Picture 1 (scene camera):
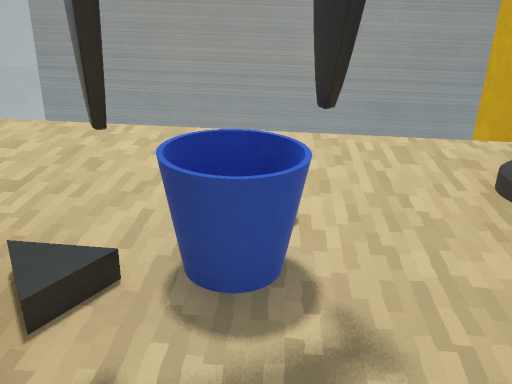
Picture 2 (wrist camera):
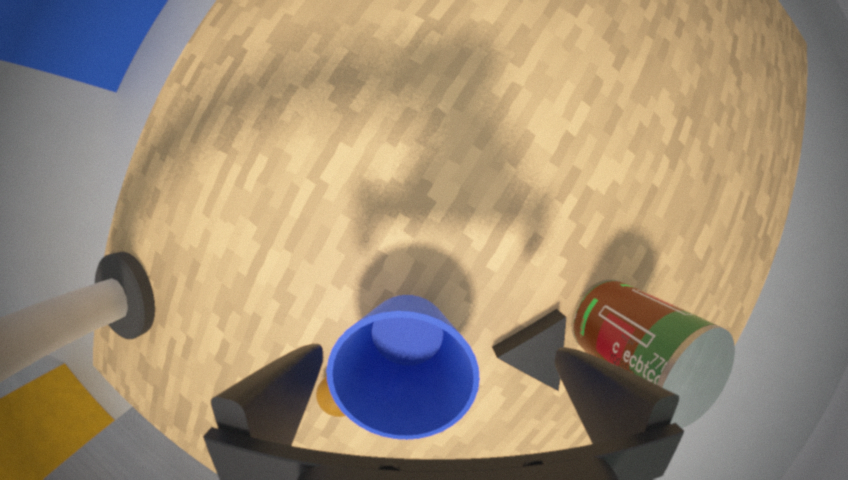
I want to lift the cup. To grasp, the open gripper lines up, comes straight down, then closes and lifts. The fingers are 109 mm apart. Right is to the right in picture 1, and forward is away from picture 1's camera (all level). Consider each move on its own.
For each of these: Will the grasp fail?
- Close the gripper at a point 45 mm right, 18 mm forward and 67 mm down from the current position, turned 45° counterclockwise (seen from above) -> Yes
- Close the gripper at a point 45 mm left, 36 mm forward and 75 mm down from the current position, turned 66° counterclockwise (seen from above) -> Yes
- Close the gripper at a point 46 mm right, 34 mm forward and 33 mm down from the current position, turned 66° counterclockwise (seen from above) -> Yes
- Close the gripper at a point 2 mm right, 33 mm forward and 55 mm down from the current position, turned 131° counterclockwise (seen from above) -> No
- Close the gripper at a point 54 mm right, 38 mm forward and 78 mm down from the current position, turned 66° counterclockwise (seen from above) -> Yes
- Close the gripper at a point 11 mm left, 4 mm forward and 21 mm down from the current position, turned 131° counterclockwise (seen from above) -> Yes
